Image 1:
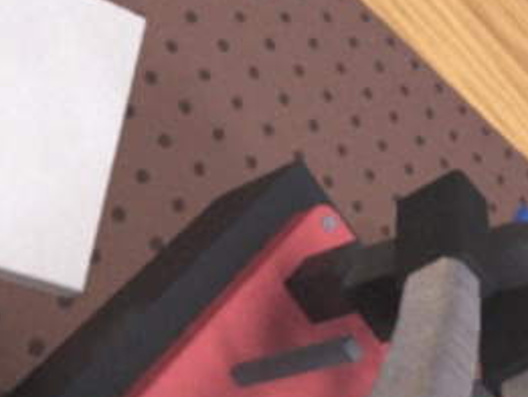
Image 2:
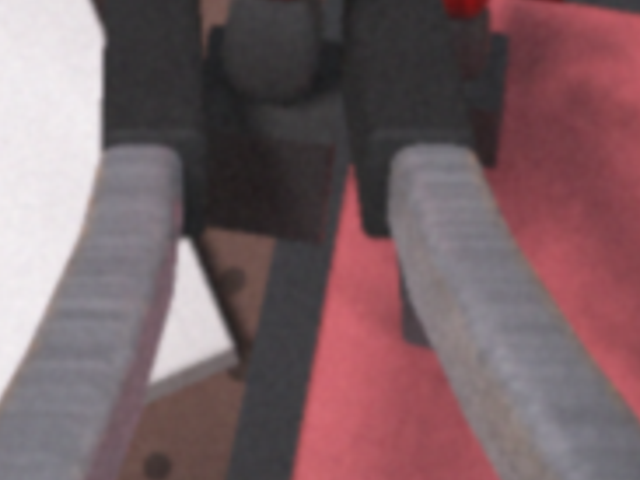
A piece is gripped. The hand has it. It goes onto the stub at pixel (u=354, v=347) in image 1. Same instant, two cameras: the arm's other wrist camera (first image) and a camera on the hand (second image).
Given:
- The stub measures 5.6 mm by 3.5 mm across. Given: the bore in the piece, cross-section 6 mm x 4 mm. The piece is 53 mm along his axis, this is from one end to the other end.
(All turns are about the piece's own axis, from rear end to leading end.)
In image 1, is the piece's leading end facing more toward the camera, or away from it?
away
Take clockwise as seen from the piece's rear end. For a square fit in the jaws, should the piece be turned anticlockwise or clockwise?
anticlockwise
